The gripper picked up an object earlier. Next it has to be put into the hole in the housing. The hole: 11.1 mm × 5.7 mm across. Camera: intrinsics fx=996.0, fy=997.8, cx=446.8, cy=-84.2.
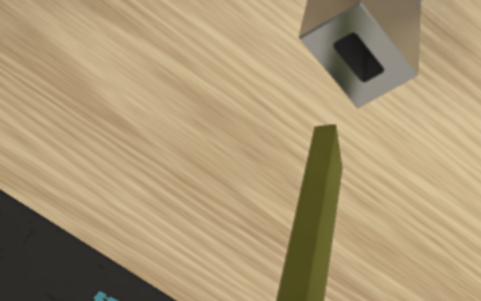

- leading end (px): (328, 147)
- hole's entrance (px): (358, 57)
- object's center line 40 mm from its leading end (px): (308, 258)
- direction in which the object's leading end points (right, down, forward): [-0.04, -0.21, 0.98]
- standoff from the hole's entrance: 10.4 mm
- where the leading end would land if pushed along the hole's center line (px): (333, 115)
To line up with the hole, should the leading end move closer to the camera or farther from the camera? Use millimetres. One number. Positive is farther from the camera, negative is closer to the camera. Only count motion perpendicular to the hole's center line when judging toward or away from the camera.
-14.6
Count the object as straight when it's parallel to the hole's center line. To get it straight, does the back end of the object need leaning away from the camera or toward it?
Away from the camera
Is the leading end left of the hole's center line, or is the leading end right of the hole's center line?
left
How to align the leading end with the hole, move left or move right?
right
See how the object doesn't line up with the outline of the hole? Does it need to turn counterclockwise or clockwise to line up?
counterclockwise
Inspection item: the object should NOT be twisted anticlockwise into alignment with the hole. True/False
False
